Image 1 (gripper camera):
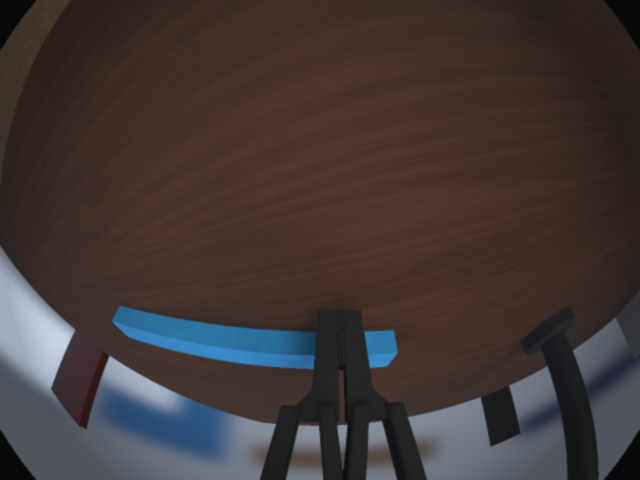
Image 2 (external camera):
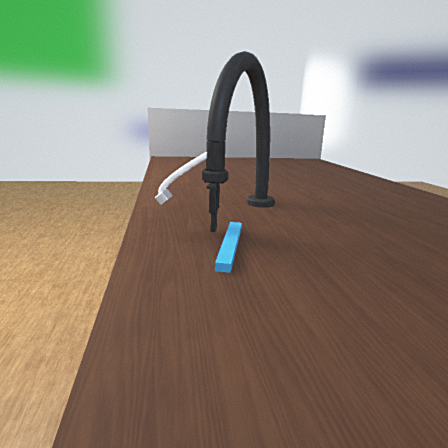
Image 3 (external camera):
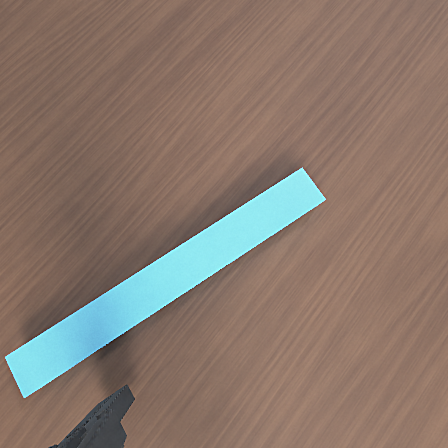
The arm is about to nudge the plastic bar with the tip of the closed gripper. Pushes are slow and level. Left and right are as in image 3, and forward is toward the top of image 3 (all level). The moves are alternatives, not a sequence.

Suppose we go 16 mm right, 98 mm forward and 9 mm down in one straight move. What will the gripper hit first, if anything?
The plastic bar

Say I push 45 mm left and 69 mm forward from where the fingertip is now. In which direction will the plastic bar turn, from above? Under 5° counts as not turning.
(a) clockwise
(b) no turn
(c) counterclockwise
a

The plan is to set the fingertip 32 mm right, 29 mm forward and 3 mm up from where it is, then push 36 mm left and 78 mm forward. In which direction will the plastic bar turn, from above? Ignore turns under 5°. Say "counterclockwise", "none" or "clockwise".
clockwise

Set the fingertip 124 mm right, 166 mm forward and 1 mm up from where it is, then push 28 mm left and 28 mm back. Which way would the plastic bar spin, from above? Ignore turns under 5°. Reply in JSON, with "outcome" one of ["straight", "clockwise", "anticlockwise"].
{"outcome": "straight"}

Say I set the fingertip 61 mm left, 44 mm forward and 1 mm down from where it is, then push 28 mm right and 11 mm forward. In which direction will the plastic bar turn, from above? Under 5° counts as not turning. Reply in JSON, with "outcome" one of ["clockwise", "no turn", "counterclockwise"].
{"outcome": "no turn"}
